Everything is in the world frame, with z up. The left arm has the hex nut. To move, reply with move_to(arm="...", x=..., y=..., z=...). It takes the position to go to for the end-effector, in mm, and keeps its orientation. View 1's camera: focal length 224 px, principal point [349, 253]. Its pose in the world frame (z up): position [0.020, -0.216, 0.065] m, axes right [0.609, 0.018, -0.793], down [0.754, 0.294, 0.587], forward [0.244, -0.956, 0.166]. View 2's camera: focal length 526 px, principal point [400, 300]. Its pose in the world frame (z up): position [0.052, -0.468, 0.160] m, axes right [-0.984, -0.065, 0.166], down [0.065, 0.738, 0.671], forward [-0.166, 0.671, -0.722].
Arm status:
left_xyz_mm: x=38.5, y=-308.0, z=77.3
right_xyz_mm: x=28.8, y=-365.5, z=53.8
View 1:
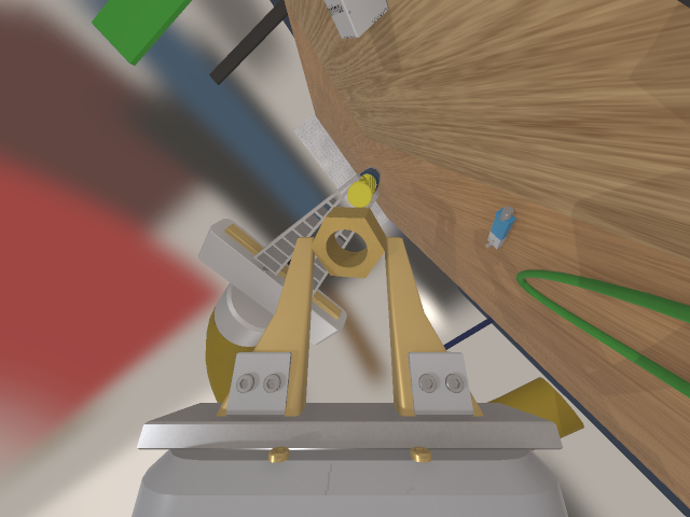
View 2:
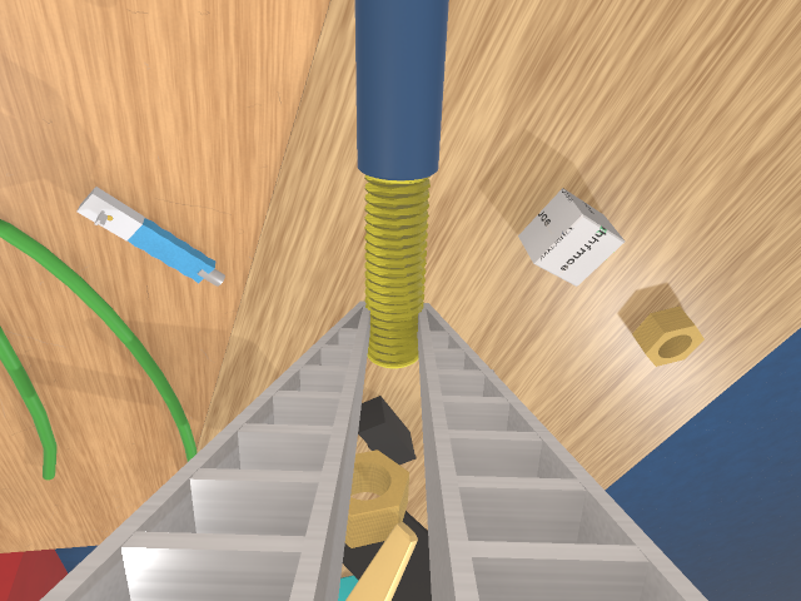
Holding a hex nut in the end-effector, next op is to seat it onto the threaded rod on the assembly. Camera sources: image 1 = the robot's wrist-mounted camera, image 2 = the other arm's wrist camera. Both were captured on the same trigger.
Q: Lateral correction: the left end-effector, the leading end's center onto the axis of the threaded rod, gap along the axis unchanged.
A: move_to(arm="left", x=29.8, y=-307.3, z=74.1)
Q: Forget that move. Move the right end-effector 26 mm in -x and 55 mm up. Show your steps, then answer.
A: Now at x=28.8, y=-365.5, z=53.8
Move by x=-26.0, y=0.0, z=55.0
x: 28.8 - 26.0 = 2.8
y: -365.5 + 0.0 = -365.5
z: 53.8 + 55.0 = 108.8
Answer: move_to(arm="right", x=2.8, y=-365.5, z=108.8)
